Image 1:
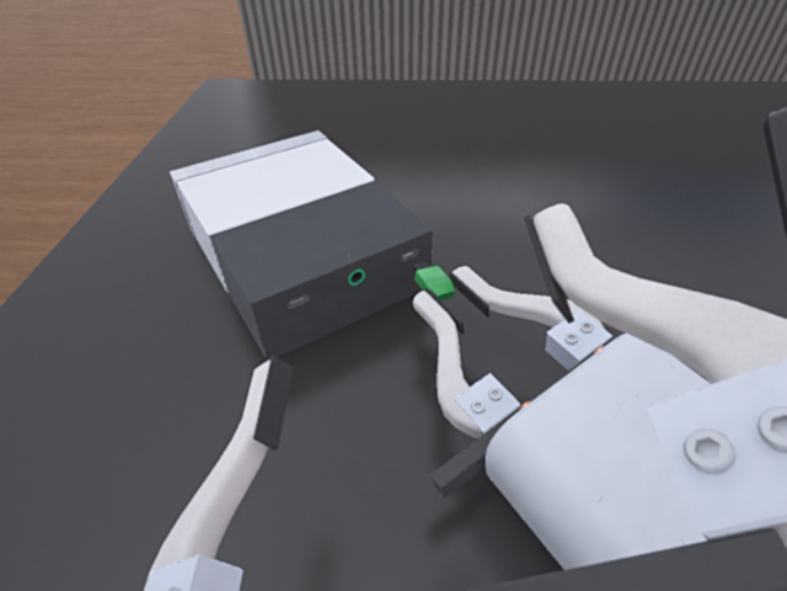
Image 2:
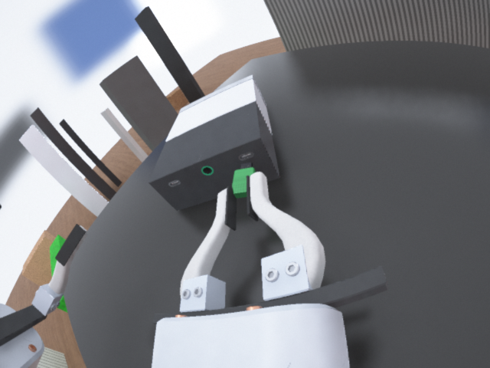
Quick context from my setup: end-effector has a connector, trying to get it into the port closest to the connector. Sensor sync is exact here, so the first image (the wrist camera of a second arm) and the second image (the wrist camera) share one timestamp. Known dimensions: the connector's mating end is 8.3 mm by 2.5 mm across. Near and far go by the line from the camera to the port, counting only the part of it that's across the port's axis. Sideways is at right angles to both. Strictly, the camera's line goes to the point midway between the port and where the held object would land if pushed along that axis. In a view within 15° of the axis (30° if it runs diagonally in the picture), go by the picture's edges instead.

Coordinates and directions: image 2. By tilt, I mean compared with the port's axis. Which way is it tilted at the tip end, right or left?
right
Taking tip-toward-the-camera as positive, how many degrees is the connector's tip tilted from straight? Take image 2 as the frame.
3 degrees
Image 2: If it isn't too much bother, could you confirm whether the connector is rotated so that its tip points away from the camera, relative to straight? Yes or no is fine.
No
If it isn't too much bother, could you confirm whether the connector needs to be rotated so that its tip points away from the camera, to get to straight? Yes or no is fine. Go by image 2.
Yes
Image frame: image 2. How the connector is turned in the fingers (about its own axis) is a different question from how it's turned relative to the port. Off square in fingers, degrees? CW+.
+19°
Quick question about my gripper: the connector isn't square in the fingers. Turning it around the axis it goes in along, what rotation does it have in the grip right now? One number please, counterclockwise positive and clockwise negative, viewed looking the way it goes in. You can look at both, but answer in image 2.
-19°
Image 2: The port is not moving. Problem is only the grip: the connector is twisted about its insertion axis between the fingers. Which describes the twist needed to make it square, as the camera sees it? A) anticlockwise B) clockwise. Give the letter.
A
